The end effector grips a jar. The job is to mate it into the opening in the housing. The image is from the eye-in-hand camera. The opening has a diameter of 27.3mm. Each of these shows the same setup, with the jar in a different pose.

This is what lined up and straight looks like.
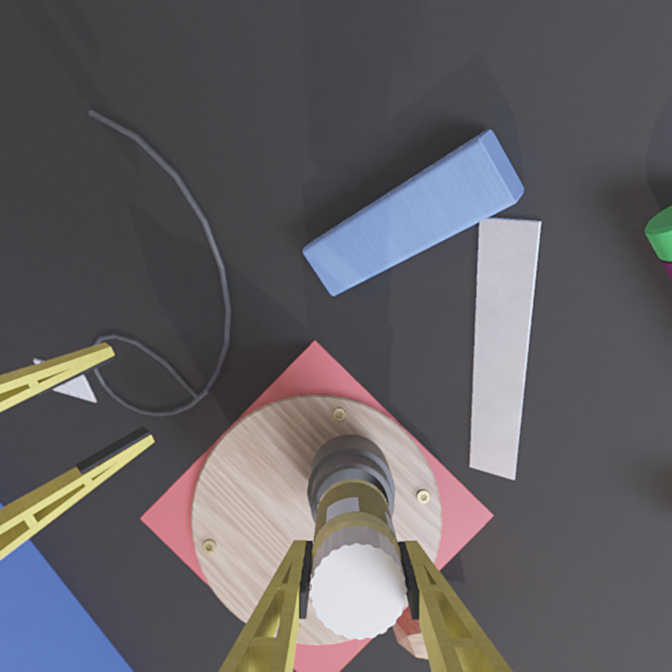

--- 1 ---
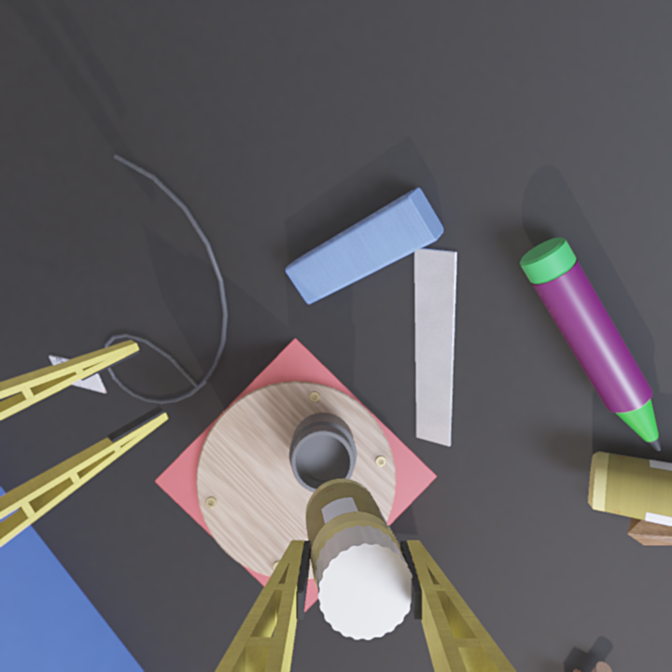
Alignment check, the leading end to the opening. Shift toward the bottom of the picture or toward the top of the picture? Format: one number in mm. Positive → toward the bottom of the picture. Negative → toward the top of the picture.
1
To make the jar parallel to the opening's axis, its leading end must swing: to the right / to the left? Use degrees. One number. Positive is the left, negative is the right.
-5
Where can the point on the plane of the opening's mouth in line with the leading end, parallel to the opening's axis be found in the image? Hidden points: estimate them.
[335, 460]
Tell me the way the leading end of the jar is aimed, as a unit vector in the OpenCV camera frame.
[-0.11, -0.01, 0.99]

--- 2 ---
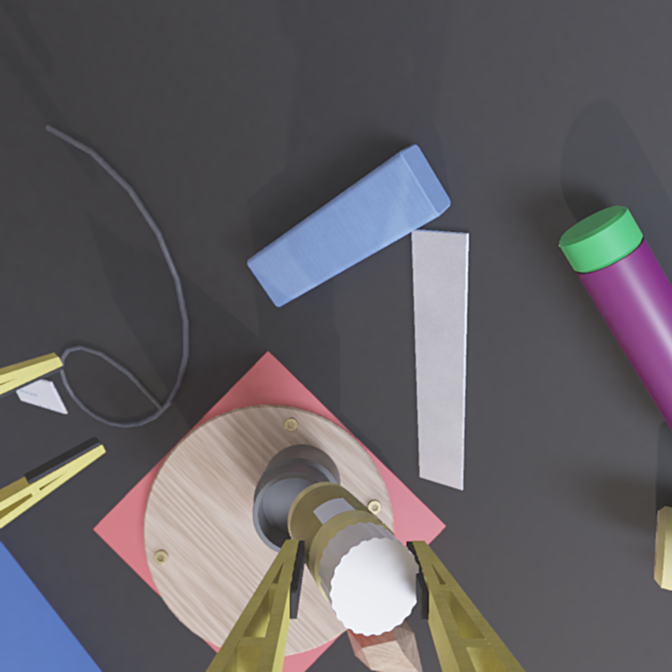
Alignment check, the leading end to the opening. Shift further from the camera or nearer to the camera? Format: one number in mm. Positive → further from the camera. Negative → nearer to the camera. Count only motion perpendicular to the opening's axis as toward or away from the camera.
4
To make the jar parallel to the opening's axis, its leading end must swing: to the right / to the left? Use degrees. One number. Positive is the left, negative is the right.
-16
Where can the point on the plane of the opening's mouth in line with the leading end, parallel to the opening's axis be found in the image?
[323, 507]
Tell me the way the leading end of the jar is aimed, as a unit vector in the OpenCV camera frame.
[-0.28, 0.02, 0.96]

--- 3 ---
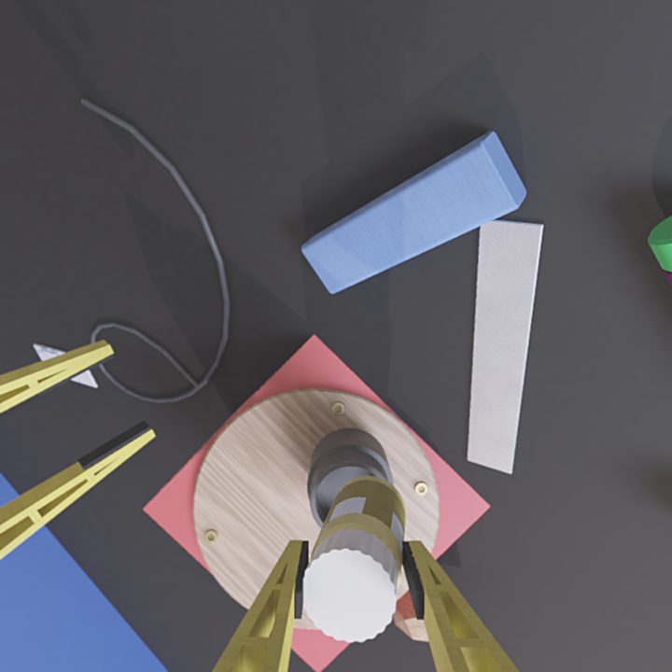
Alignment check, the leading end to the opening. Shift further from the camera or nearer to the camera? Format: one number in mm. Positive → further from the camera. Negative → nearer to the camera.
1
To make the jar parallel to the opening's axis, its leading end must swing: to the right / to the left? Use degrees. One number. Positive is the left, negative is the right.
9
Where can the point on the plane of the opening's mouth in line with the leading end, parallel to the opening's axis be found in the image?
[368, 496]
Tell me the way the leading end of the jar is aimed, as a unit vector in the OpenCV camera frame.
[0.17, -0.06, 0.98]

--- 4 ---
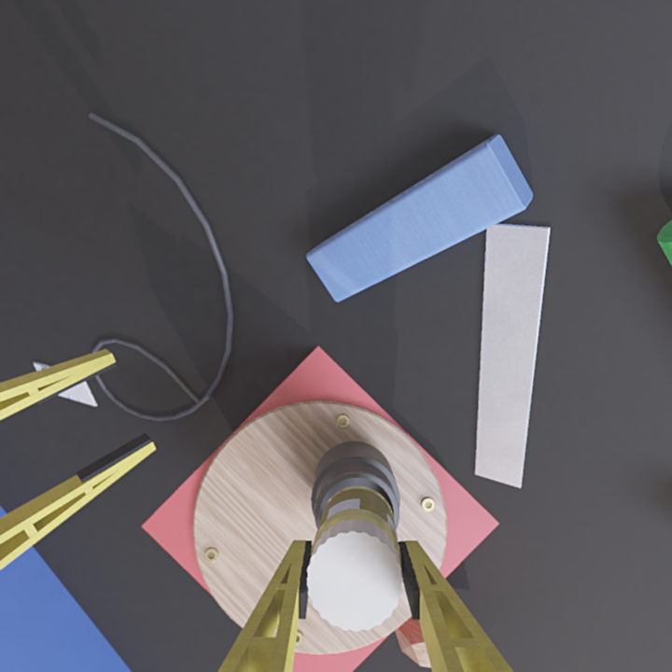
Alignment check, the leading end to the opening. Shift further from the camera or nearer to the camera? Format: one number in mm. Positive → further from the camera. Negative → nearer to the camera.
-1
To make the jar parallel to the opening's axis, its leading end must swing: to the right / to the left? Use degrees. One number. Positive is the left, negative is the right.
2
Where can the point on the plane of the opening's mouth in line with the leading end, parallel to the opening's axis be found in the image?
[357, 516]
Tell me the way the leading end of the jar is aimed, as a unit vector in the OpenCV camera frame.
[0.06, 0.09, 0.99]

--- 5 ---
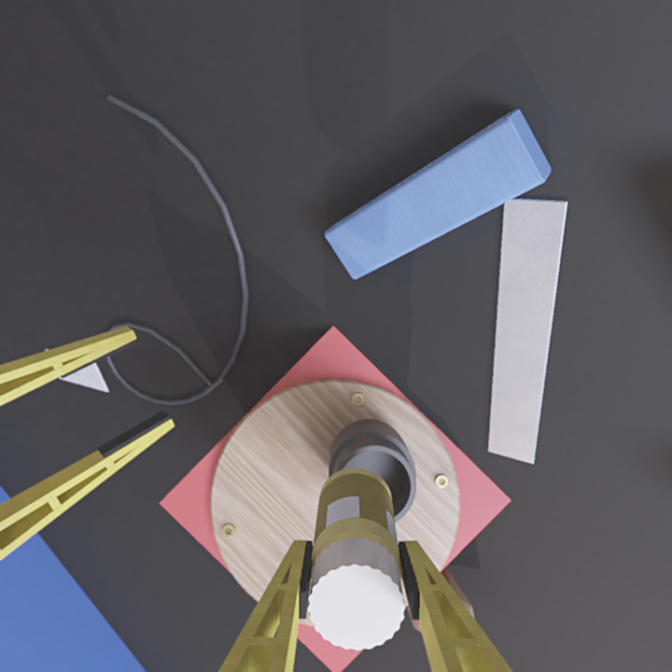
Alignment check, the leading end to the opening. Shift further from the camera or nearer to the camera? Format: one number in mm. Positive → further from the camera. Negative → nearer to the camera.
0
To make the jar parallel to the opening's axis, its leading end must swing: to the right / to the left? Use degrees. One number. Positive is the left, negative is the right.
3
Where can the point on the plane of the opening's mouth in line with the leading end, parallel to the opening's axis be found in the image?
[354, 490]
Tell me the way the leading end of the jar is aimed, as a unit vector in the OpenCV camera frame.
[0.03, -0.18, 0.98]

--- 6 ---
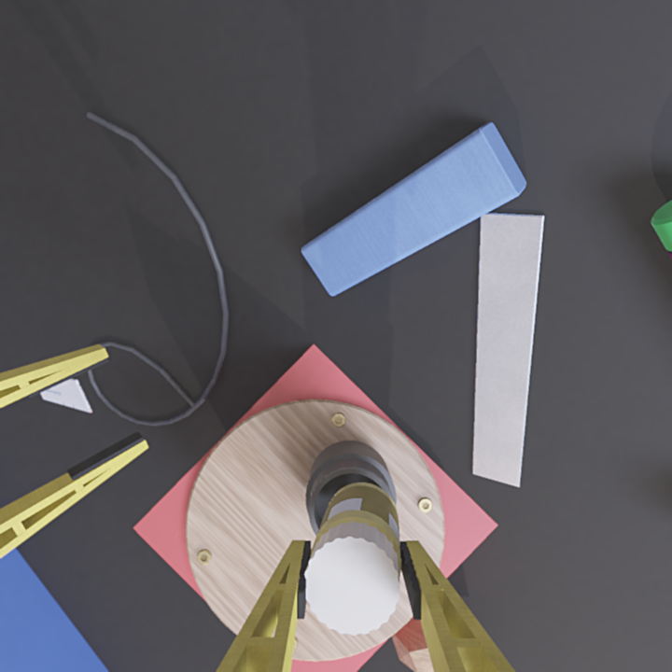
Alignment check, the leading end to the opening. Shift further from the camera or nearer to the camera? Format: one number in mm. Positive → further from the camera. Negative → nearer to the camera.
-2
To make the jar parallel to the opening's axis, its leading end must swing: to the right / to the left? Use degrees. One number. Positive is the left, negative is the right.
5
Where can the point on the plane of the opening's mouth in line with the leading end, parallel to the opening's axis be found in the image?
[362, 516]
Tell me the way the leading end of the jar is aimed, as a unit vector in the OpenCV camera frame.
[0.10, 0.04, 0.99]

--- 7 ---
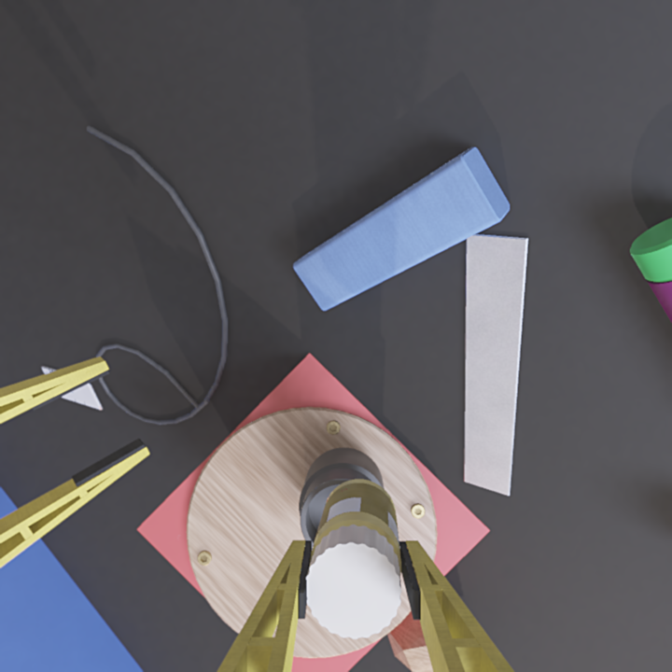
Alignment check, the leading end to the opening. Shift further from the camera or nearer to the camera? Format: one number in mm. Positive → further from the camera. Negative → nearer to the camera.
6
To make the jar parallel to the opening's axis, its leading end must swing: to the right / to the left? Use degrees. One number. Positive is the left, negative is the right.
2
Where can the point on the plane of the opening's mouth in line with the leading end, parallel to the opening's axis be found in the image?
[359, 506]
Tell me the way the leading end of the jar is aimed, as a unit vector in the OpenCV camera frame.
[0.08, 0.00, 1.00]
